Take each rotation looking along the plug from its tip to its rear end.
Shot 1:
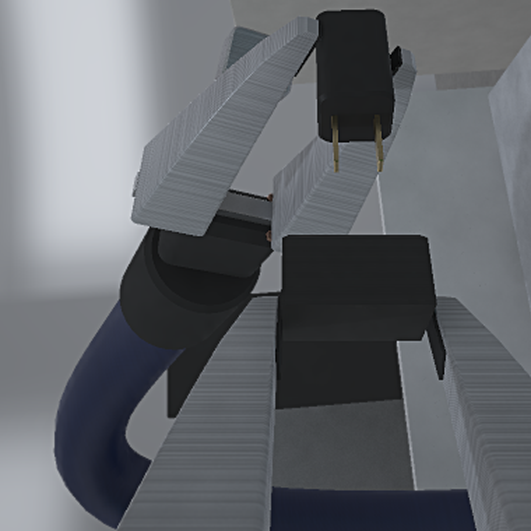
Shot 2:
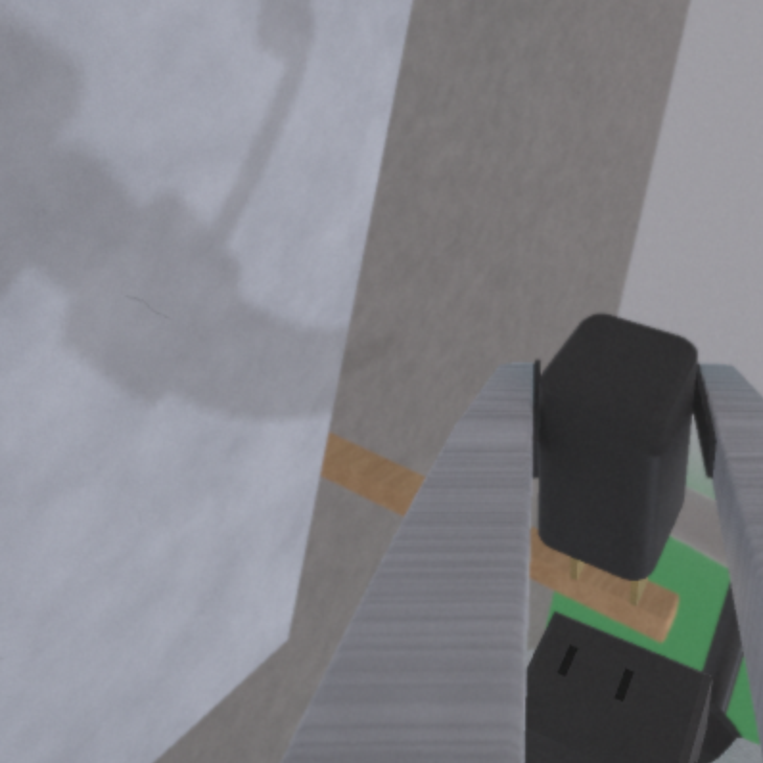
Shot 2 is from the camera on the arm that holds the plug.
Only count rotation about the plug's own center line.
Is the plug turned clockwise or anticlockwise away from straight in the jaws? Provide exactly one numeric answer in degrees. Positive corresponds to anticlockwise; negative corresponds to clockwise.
26.4
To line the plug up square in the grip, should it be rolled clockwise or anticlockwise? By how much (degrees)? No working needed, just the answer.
26.4° clockwise
